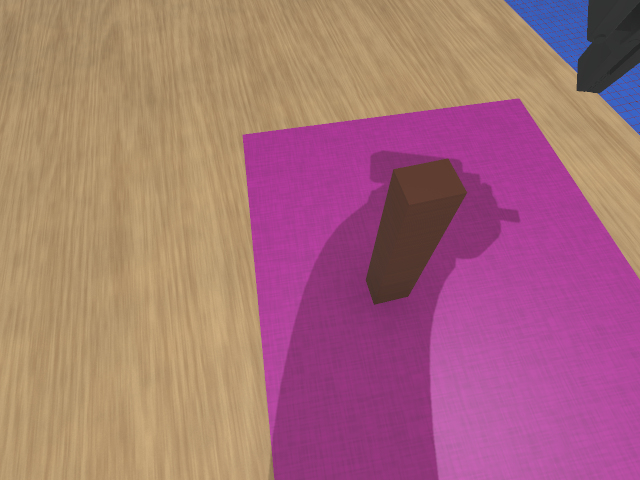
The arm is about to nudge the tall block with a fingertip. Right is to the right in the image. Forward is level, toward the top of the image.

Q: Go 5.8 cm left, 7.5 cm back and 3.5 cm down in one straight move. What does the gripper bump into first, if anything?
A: Nothing
